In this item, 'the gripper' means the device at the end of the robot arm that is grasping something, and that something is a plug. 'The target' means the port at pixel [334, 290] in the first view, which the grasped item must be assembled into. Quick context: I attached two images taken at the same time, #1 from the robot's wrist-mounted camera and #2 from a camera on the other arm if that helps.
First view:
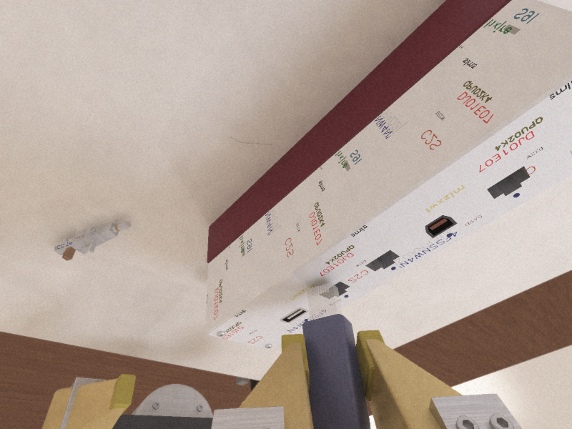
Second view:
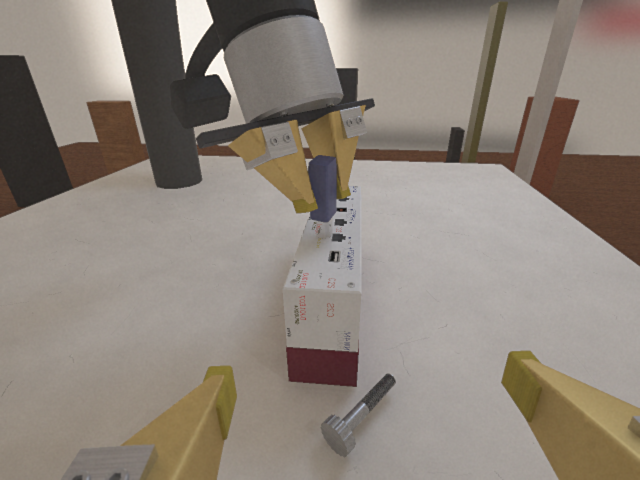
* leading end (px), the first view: [322, 288]
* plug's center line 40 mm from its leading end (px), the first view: [336, 394]
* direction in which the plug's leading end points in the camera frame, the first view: [-0.05, -0.76, 0.64]
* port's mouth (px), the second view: [337, 237]
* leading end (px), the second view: [323, 234]
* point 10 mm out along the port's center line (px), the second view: [337, 224]
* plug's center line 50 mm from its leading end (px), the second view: [322, 166]
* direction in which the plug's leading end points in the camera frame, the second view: [0.01, 0.83, 0.56]
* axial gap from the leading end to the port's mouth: 2.1 mm
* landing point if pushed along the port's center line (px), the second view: [323, 236]
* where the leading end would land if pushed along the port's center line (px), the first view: [321, 283]
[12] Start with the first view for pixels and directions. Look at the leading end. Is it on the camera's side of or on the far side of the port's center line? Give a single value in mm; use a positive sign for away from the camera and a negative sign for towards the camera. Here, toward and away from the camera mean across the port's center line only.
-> -8.1
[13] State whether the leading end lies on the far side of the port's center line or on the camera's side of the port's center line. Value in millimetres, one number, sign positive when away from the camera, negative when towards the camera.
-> -8.1
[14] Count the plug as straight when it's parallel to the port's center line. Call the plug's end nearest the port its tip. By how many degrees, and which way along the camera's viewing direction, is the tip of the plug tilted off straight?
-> 4° toward the camera
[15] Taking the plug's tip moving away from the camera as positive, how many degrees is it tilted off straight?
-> -4°
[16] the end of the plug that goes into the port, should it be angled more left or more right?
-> left
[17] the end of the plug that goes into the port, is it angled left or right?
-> right
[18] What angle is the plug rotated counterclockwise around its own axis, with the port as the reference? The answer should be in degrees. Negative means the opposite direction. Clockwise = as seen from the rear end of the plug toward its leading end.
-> -17
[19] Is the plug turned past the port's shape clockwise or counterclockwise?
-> clockwise
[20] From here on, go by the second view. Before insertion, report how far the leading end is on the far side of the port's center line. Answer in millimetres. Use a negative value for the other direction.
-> 1.0
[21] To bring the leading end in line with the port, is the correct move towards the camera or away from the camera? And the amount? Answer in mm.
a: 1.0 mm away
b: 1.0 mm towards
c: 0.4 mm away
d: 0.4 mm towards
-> b
